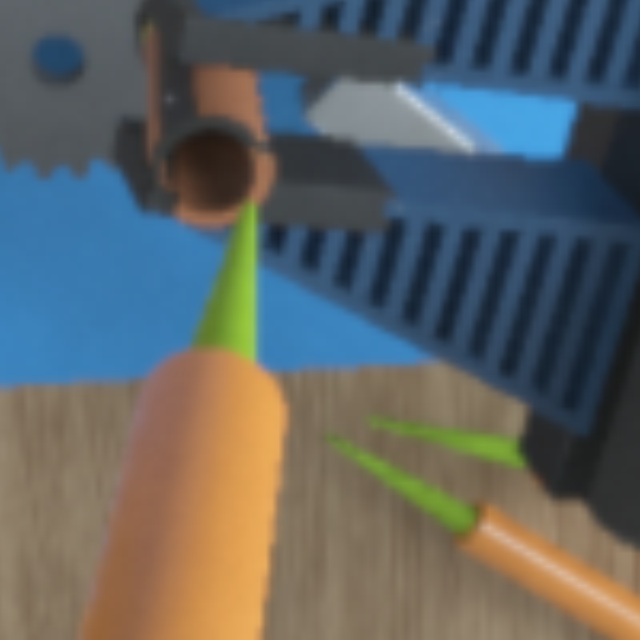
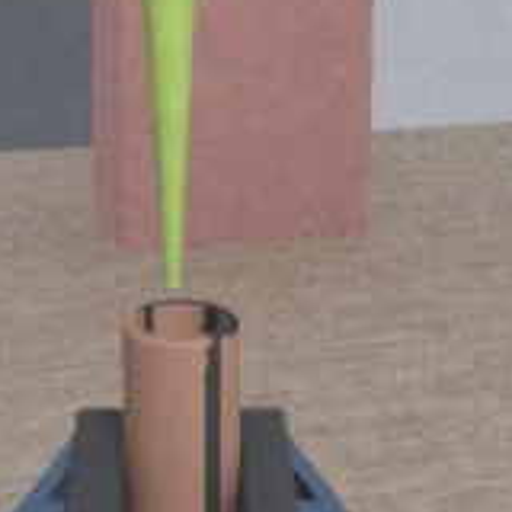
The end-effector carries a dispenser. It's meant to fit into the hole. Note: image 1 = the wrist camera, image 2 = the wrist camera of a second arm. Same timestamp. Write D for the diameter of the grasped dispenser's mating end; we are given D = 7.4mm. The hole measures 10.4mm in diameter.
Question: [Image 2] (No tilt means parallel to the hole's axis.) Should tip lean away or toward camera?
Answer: away
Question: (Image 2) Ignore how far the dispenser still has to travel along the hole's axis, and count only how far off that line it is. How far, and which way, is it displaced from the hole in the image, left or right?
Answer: 1 mm left
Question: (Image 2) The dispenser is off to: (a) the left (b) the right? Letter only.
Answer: a
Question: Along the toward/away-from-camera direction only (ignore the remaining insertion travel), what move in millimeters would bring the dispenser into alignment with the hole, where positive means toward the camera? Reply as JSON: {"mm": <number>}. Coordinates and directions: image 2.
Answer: {"mm": -4}
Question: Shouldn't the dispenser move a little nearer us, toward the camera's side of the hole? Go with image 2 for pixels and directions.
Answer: No
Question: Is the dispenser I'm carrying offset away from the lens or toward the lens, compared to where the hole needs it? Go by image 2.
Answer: It's offset toward the lens.
